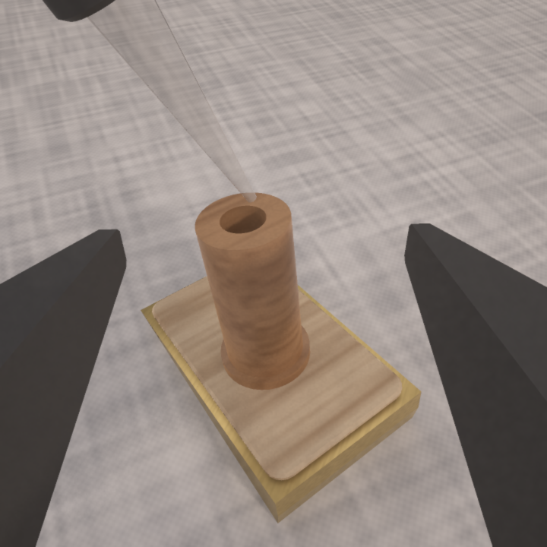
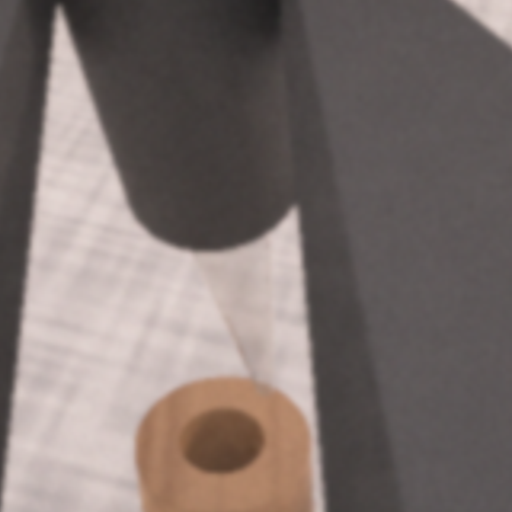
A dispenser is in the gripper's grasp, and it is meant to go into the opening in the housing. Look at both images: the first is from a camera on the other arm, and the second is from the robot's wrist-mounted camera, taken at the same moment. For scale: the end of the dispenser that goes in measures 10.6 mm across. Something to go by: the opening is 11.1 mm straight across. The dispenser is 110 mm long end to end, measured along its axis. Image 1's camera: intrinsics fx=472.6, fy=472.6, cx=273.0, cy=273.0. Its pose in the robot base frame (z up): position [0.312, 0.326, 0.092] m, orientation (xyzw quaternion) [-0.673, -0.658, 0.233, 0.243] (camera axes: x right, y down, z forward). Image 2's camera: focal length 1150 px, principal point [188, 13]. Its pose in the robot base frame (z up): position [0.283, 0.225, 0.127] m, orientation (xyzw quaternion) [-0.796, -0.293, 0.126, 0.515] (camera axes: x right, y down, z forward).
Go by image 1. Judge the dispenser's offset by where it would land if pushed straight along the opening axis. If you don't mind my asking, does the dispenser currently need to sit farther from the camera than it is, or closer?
farther
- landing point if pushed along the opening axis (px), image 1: [256, 230]
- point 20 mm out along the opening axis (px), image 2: [210, 317]
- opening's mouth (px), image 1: [242, 219]
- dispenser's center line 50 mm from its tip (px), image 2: [208, 152]
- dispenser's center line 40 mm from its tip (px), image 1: [133, 24]
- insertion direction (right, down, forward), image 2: [0.08, 0.90, 0.43]
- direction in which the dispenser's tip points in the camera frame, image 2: [0.16, 0.68, 0.72]
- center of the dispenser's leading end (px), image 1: [252, 198]
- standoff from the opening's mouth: 9 mm
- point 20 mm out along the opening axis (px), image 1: [229, 140]
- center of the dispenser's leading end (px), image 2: [265, 388]
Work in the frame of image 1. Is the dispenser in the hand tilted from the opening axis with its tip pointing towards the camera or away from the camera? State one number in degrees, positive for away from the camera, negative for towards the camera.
7
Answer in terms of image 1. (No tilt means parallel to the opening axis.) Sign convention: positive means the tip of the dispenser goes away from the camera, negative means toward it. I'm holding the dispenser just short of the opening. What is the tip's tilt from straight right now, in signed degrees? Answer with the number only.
7
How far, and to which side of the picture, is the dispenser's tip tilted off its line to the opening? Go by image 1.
20° to the right
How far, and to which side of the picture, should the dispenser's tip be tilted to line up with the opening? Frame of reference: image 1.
20° to the left
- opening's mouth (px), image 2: [222, 439]
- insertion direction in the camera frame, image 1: [0.10, 0.74, 0.67]
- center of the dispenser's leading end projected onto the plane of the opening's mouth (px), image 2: [269, 439]
